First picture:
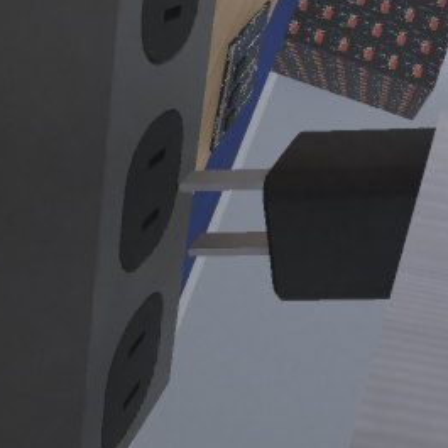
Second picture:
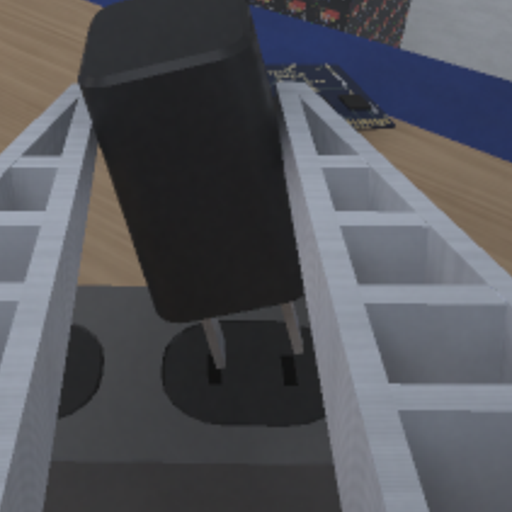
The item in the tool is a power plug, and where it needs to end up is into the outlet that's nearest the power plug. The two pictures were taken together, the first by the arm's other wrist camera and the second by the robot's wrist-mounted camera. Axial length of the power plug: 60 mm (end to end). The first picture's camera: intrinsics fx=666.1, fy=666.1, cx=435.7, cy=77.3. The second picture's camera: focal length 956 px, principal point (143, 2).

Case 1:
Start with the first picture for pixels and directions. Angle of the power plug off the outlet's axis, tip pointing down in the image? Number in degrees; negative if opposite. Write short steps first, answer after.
Tip at (189, 213)
30 mm back along its center line: (350, 209)
If it were straight, that would be at (348, 245)
The difference has a component of 35.4 px up in the image
At about 5.62 px/mm, that's 35.4 / 5.62 = 6.3 mm
Its tail end leans asin(6.3 / 30) = 12° that way, so its tip points down in the image
Answer: 12
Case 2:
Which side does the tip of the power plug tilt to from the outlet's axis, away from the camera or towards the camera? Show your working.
If it were straight, the power plug would be seen about 74° from end-on
It's seen about 67° from end-on
Its tail end leans 74 - 67 = 7° towards the camera, so its tip points away from the camera
Answer: away
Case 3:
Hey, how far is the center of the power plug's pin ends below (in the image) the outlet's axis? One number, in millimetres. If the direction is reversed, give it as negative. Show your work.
Tip at (189, 213), outlet at (153, 189)
Gap along the axis ≈ 8.9 mm
Pushed straight in, it lands at (141, 203)
Its miss has a component of 16.5 px down in the image
Scale that way ≈ 5.54 px/mm
Offset = 16.5 / 5.54 = 3.0 mm
Answer: 3.0
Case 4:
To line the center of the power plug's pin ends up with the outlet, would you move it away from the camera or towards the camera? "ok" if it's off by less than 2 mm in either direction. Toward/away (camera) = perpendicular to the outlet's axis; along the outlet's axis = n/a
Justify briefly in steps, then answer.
The first picture: tip at (189, 213), outlet at (153, 189)
The second picture: tip at (259, 348), outlet at (251, 369)
Let g be the gap along the axis, d the offset away from the first picture's camera, and s the offset downward in the first picture
s ≈ 3.0 mm
In the first picture it looks 7.1 mm out along the axis: 0.94 g + 0.33 d = 7.1
In the second picture it looks 1.1 mm across the axis (right is positive): 0.41 d + 0.91 s = 1.1
Solving: g = 8.9 mm, d = -4.0 mm
Answer: away
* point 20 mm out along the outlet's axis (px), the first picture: (256, 210)
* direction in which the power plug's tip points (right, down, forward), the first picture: [-1.00, 0.03, 0.05]
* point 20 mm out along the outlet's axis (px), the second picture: (253, 273)
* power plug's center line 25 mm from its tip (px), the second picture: (222, 224)
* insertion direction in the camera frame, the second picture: [0.02, 0.93, 0.37]
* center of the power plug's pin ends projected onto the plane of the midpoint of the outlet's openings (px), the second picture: (258, 391)
